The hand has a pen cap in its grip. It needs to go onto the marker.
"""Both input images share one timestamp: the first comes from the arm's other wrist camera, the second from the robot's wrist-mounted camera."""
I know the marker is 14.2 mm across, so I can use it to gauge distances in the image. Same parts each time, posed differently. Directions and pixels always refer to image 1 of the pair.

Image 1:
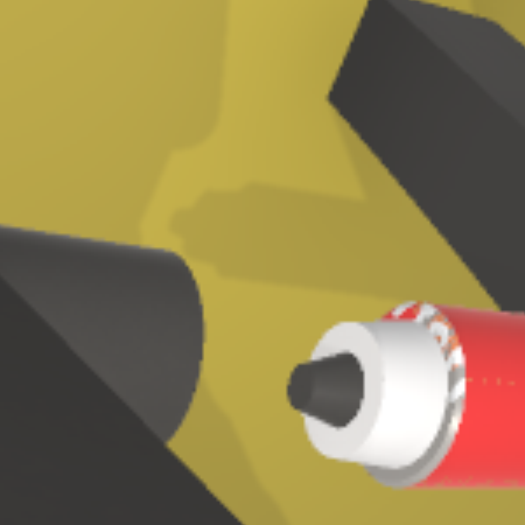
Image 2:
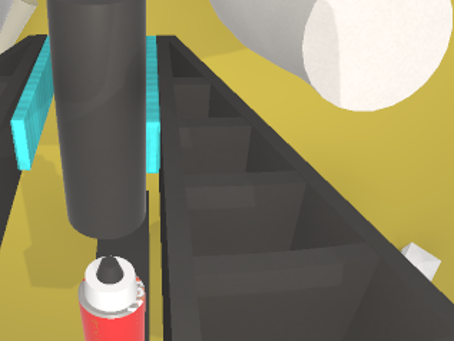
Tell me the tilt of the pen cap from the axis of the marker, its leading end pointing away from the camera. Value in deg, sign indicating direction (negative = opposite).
0.0
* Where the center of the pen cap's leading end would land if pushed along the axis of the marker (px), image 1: (288,367)

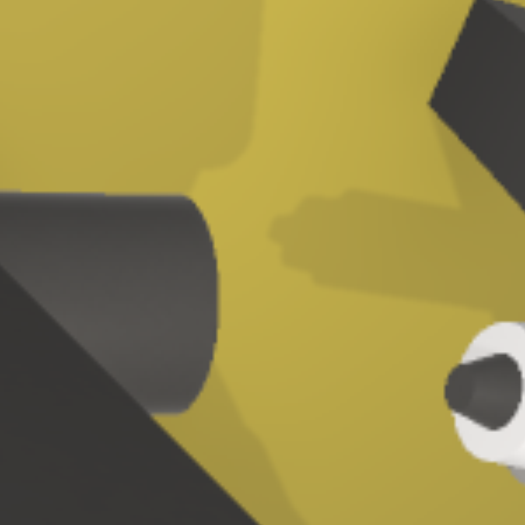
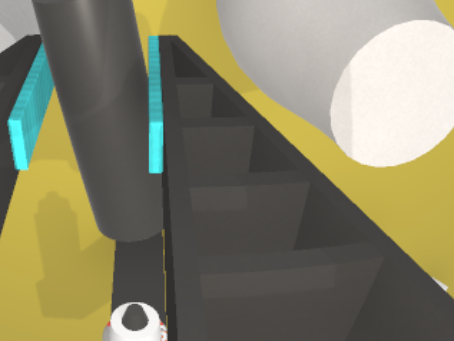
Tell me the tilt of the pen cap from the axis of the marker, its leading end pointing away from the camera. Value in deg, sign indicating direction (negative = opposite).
-6.8
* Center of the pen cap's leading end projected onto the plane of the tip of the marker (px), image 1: (430,338)

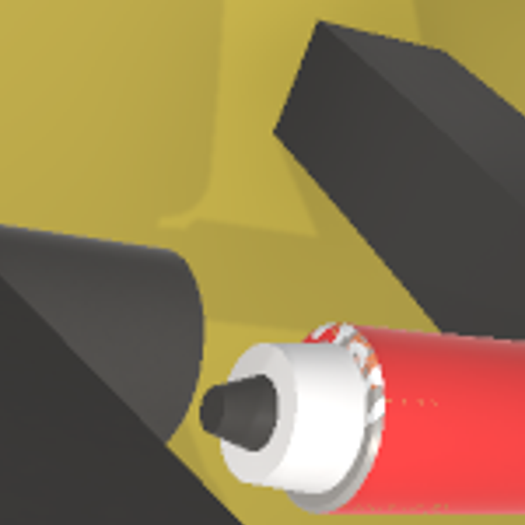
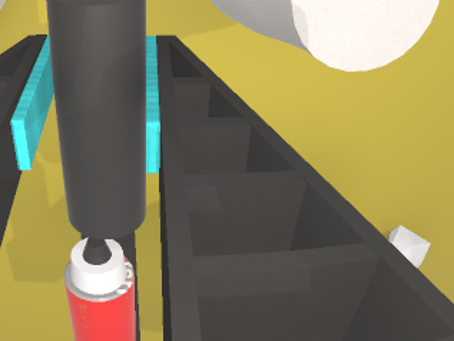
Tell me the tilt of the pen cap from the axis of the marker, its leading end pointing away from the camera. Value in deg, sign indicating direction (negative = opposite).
0.0
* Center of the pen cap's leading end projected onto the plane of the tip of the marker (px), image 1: (210,358)

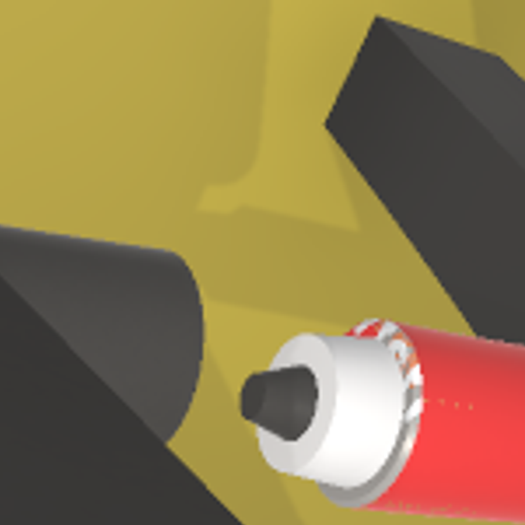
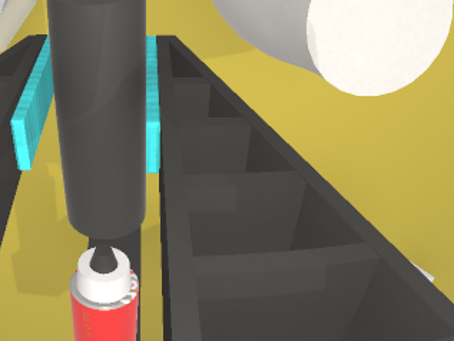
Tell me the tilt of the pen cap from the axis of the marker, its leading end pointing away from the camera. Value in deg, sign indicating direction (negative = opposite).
1.1
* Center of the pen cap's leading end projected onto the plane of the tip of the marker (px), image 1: (245,370)

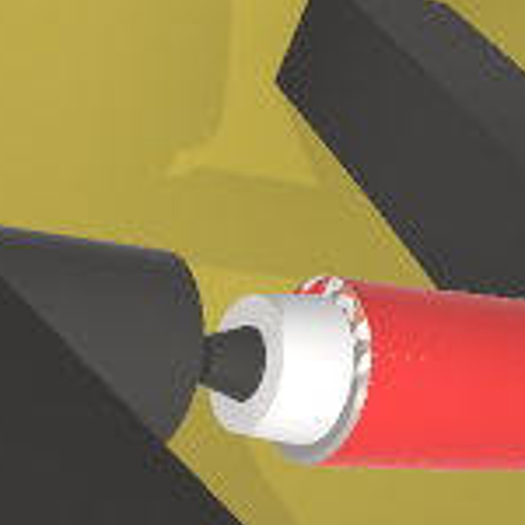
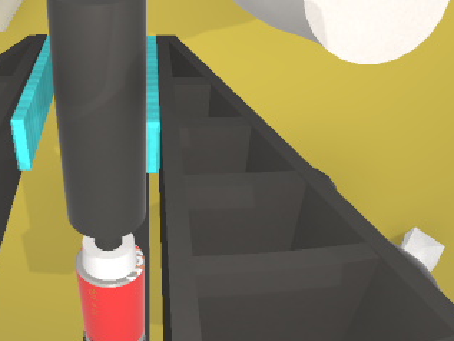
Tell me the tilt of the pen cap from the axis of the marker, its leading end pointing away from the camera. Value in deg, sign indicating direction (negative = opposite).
0.0
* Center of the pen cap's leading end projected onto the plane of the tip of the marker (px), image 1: (200,359)
